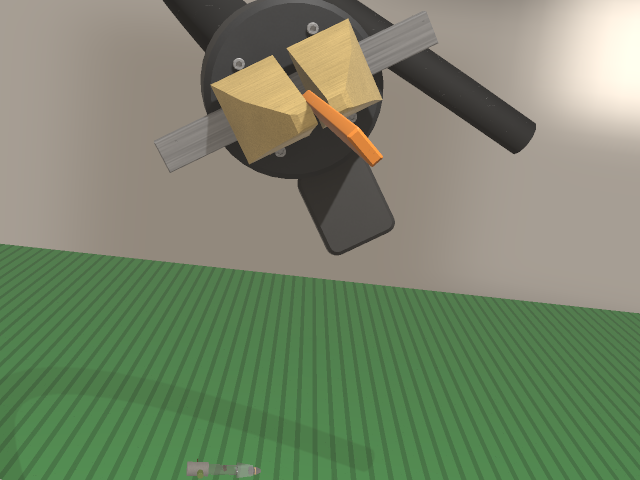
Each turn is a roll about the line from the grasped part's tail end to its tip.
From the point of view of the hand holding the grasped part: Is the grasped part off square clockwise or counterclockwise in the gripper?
clockwise
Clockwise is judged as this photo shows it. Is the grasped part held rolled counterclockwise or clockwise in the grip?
counterclockwise
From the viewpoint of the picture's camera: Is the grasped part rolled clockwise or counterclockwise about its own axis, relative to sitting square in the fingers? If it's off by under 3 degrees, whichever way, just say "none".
counterclockwise
